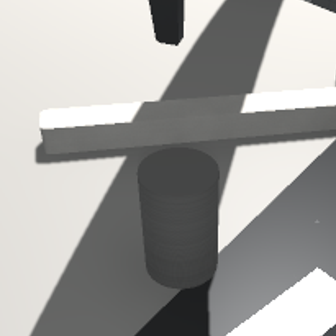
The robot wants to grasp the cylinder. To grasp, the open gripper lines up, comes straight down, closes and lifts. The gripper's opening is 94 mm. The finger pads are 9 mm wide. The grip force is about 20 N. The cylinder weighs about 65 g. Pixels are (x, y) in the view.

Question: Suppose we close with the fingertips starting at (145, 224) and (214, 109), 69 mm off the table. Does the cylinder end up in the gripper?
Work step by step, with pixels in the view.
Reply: Way in: clear.
Between the pads: nothing. They close 8 mm short of it.
Answer: No.
